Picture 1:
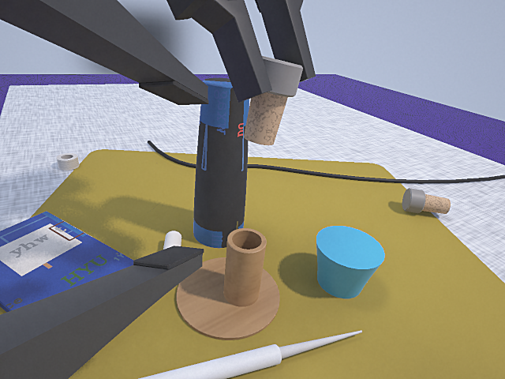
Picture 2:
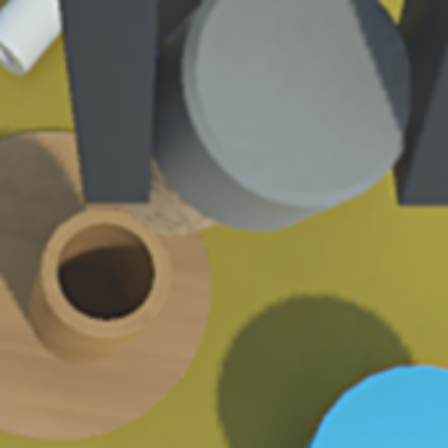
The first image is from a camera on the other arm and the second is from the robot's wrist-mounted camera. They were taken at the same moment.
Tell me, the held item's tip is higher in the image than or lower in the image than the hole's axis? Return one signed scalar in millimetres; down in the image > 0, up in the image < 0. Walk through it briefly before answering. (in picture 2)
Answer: Tip at [173, 174], hole at [106, 271]
Gap along the axis ≈ 63.6 mm
Pushed straight in, it lands at [114, 269]
Its miss has a component of 2.8 px up in the image
Scale that way ≈ 5.41 px/mm
Offset = 2.8 / 5.41 = 0.5 mm
So: -0.5

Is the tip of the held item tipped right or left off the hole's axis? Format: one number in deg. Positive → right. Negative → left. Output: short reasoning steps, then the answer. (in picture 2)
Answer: Tip at [173, 174]
30 mm back along its center line: [266, 107]
If it were straight, that would be at [221, 95]
The difference has a component of 45.0 px right
At about 9.47 px/mm, that's 45.0 / 9.47 = 4.8 mm
Its upper end leans asin(4.8 / 30) = 9° that way, so its tip points left
So: -9
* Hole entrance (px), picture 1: [246, 239]
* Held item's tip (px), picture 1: [258, 140]
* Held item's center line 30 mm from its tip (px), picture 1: [273, 81]
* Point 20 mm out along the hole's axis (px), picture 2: [119, 248]
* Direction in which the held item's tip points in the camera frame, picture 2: [-0.25, 0.05, 0.97]
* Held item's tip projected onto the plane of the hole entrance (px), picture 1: [248, 238]
